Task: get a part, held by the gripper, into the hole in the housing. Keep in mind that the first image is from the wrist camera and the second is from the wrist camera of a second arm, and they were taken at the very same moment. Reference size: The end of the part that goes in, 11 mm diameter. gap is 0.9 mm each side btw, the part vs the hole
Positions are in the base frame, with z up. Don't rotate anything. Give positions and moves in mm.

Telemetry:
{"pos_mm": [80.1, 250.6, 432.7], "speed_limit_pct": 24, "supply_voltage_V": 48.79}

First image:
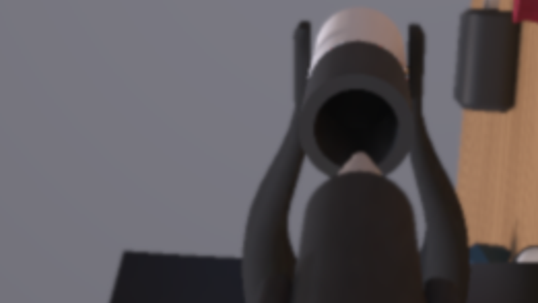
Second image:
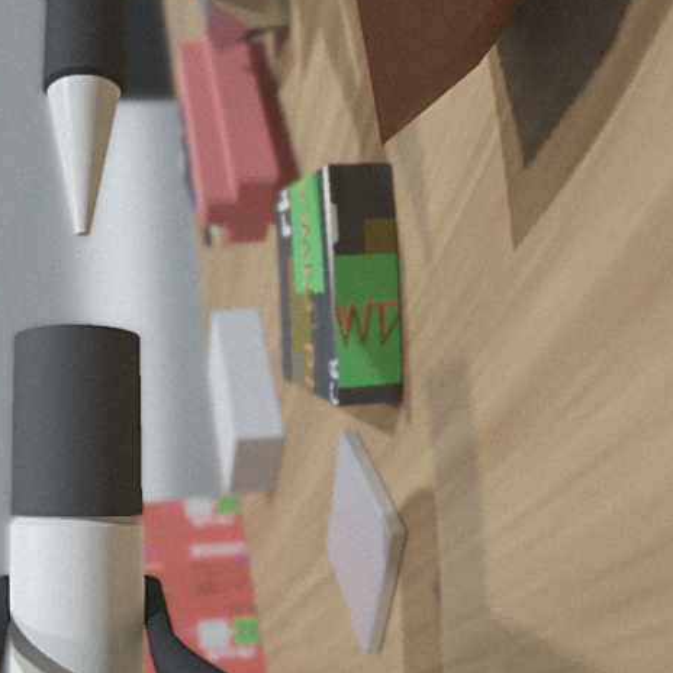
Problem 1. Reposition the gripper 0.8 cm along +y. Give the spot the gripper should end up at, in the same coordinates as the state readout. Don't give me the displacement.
[80.1, 258.6, 432.7]
